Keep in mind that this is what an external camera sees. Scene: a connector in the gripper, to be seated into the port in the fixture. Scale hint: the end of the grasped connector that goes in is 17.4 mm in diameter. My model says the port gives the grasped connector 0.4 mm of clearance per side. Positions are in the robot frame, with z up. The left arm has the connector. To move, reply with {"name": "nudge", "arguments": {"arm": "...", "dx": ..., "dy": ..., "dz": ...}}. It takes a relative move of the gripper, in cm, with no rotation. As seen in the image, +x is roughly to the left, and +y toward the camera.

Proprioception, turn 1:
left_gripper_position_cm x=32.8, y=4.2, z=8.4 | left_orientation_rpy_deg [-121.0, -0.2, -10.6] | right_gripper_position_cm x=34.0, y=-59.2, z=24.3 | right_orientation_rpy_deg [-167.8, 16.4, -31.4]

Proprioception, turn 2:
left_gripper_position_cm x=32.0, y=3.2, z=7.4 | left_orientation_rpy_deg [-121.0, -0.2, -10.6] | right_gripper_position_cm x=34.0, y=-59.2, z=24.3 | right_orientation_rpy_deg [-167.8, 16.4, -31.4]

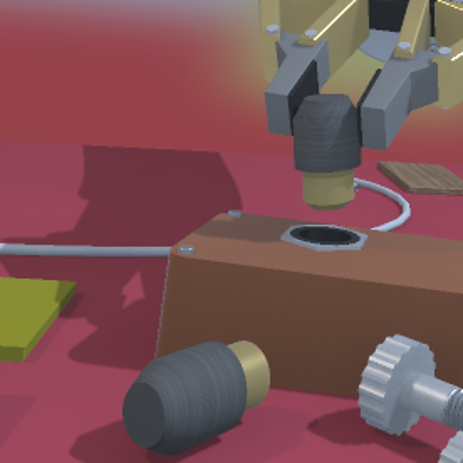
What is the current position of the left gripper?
x=32.0, y=3.2, z=7.4

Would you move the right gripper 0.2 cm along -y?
{"name": "nudge", "arguments": {"arm": "right", "dx": 0.0, "dy": -0.2, "dz": 0.0}}
